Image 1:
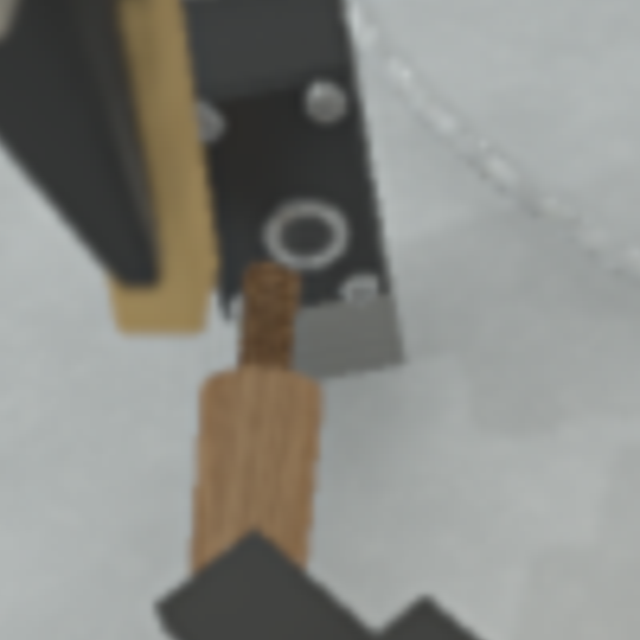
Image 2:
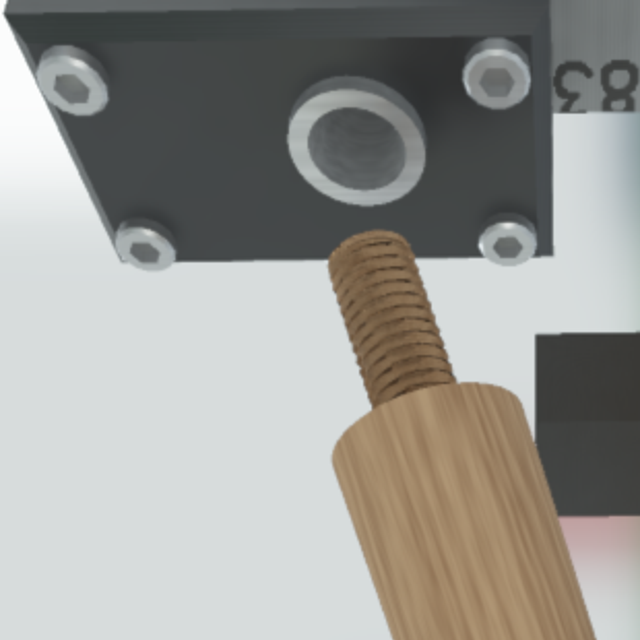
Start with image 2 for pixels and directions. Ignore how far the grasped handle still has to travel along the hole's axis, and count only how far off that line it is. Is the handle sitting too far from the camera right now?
Yes
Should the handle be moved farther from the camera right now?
No
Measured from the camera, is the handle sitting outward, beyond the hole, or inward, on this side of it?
Outward
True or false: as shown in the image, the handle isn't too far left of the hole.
True
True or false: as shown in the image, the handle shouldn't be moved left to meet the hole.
False
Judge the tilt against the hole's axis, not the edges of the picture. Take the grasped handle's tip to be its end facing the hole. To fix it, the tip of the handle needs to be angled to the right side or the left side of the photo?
It needs to be angled to the right side.
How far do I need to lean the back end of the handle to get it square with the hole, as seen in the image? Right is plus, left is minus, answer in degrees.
-20°
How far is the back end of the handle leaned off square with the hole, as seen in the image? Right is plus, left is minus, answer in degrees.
20°
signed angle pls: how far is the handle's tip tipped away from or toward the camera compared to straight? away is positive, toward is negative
-7°
